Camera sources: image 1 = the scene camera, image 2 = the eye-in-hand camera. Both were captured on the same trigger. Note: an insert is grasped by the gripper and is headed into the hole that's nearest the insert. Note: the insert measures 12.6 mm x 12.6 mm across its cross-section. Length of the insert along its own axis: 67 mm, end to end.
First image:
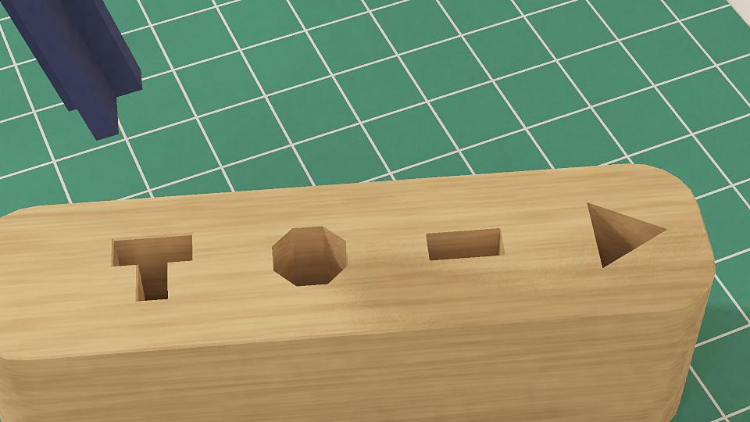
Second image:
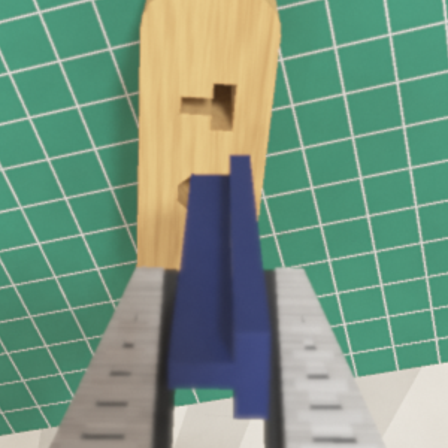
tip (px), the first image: (106, 109)
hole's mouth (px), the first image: (152, 267)
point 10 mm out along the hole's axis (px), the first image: (145, 231)
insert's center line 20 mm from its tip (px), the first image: (55, 23)
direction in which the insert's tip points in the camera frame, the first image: [0.25, 0.59, 0.77]
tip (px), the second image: (220, 181)
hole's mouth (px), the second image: (207, 107)
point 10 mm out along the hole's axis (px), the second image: (206, 127)
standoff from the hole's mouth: 37.0 mm
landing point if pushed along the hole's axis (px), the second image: (220, 98)
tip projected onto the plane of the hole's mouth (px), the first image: (136, 254)
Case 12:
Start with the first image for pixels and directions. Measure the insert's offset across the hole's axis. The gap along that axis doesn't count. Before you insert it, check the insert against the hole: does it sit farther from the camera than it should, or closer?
Farther
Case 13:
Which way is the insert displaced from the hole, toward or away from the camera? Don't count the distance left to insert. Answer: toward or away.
away
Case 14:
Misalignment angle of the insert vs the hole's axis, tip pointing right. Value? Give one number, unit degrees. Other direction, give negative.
14
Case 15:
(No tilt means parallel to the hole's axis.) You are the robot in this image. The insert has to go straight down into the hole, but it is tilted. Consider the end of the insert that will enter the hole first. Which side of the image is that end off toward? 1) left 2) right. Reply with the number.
2
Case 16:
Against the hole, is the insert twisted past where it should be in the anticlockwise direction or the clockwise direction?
anticlockwise
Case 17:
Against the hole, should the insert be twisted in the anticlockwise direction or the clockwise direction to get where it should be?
clockwise
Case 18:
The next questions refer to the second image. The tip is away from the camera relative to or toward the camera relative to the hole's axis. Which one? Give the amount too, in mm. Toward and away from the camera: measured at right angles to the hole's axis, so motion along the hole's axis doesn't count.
toward, 2.8 mm
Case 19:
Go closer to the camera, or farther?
Farther.
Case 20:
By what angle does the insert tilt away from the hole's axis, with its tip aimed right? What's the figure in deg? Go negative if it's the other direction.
0
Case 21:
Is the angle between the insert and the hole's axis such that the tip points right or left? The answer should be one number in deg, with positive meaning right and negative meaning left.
0
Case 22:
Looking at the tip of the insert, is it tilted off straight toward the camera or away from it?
Away
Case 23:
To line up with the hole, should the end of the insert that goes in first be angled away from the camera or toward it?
toward
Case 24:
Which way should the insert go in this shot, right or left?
It should go left.
